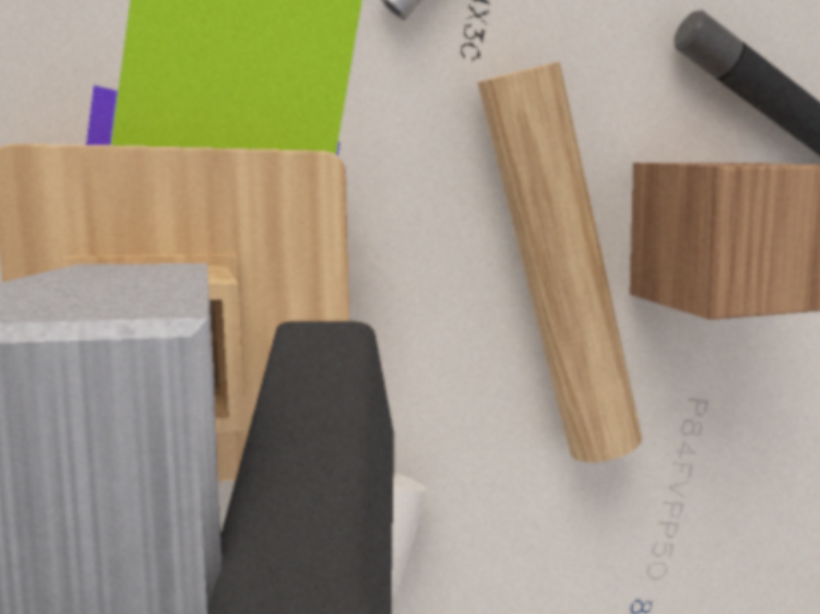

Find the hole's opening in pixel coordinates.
(160, 362)
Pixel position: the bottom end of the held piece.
(147, 323)
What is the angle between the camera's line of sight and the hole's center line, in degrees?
12 degrees
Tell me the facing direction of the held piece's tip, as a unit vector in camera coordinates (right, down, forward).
[-0.34, -0.15, 0.93]
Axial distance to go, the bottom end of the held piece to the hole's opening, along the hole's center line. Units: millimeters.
Can't tell exactly from nearly end-on: probably 1 to 19 mm. A side view would settle it.
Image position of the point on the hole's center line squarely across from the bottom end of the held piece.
(161, 376)
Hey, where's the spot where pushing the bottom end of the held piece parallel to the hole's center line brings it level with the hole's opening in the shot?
(147, 312)
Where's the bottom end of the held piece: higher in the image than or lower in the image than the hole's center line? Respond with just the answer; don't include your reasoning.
Higher
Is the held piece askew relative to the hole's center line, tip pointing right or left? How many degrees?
Right, 3 degrees
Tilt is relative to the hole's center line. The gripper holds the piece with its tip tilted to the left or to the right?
The tip is tilted to the right.
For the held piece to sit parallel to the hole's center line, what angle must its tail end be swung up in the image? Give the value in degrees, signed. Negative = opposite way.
-5
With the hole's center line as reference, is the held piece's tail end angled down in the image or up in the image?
Up
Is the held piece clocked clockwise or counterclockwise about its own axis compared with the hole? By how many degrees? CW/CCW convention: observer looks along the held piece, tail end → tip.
0 degrees
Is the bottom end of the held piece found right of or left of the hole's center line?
Left
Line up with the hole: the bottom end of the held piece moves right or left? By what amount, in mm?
Right, 1.1 mm
